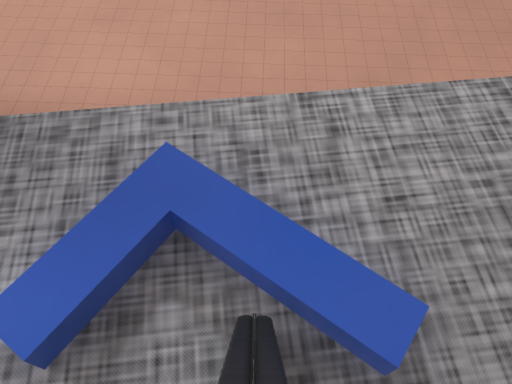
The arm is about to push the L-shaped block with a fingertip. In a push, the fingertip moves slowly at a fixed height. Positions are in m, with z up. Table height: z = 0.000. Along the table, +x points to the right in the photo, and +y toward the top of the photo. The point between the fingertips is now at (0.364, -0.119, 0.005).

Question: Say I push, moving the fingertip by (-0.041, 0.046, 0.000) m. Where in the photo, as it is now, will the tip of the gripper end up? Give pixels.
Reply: (153, 210)

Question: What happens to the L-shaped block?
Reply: It slides along with almost no turn.

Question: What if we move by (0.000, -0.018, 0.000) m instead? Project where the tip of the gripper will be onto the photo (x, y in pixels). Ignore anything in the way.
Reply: (254, 378)

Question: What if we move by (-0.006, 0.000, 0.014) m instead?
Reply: (234, 313)
